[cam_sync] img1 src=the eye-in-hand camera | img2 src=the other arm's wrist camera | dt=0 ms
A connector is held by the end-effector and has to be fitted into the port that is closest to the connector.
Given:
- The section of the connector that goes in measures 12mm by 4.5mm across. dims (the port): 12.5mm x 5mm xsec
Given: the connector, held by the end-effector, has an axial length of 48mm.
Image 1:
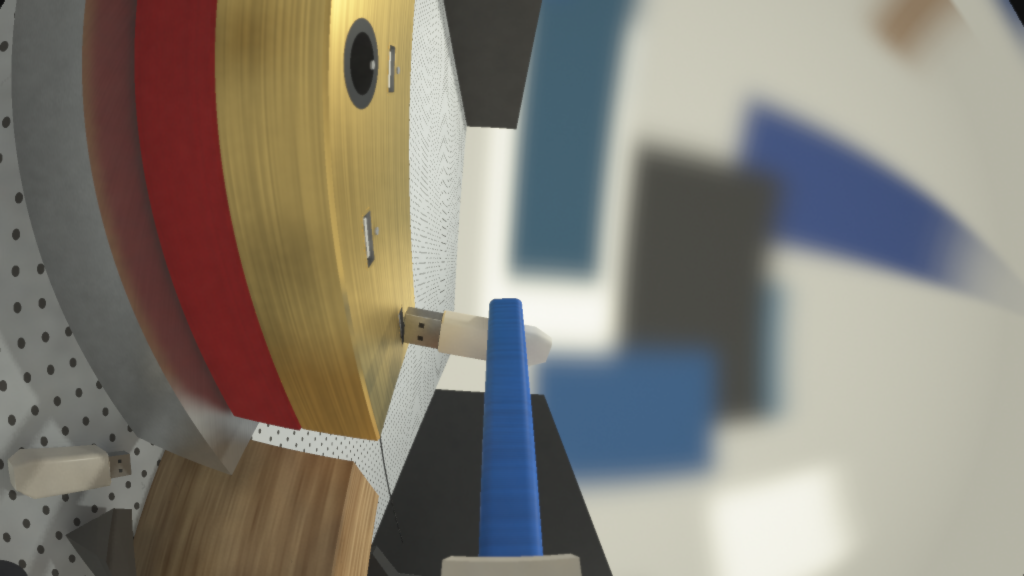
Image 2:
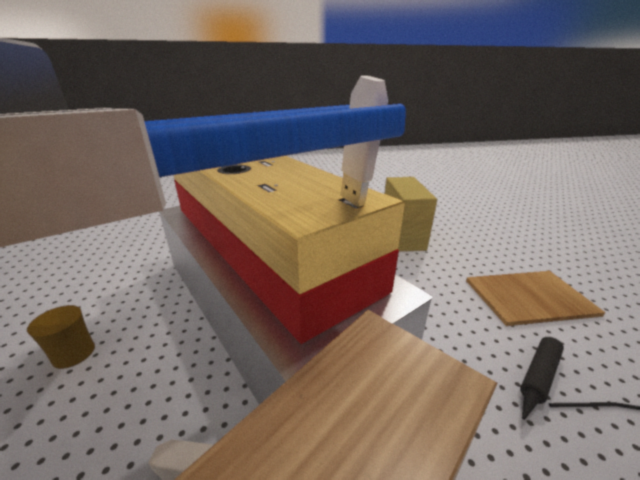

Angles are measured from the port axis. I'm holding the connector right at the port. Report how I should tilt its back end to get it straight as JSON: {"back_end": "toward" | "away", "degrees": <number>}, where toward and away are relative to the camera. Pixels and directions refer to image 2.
{"back_end": "away", "degrees": 6.2}
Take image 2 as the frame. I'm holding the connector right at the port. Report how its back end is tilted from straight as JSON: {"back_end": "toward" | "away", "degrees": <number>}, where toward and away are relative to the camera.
{"back_end": "toward", "degrees": 6.2}
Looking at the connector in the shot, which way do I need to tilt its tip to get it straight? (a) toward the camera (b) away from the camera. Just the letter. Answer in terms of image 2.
a
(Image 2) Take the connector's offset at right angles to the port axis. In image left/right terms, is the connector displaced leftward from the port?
No
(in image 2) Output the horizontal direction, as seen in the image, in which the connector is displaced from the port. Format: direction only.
right
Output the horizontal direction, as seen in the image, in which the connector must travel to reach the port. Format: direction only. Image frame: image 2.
left
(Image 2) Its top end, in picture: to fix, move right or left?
left
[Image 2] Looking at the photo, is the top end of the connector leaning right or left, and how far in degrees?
Right, 5.3°
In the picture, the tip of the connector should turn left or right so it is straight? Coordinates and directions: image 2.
right
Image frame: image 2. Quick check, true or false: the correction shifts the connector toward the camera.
True
